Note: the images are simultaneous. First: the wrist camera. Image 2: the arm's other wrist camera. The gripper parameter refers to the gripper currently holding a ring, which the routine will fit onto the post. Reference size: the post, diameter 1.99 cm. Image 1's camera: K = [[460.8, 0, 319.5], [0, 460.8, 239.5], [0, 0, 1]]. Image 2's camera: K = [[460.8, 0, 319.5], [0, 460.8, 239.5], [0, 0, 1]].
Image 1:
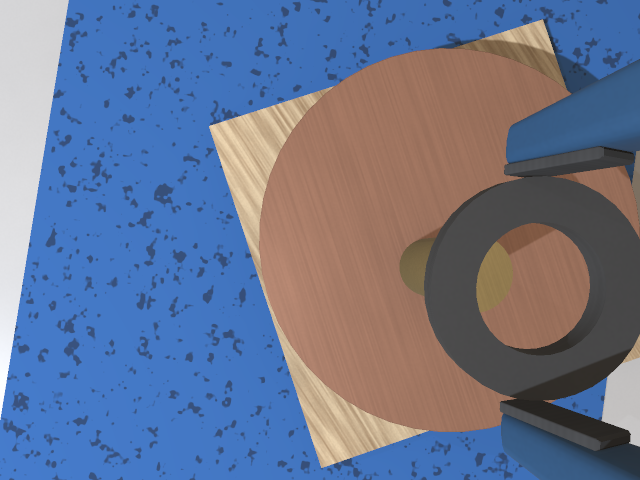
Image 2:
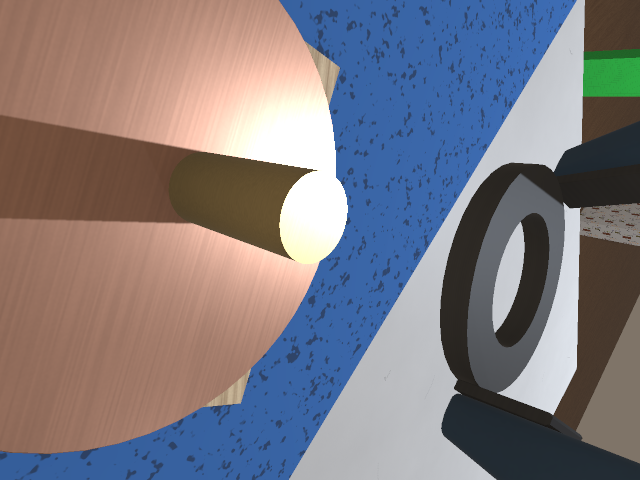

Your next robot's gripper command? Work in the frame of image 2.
Swing the ring's tail end 2.6° down in the image, pivoting on its leading end. Move the ring 1.4 mm up in the image and 4.4 mm towards the camera. Then guide it straight on.
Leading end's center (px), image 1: (528, 285)
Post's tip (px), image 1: (473, 273)
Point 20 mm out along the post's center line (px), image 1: (508, 278)
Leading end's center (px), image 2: (497, 274)
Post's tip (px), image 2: (315, 218)
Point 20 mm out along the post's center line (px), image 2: (393, 238)
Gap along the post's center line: 38.2 mm
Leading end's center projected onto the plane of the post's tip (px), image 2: (327, 228)
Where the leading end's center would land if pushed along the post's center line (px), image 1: (455, 274)
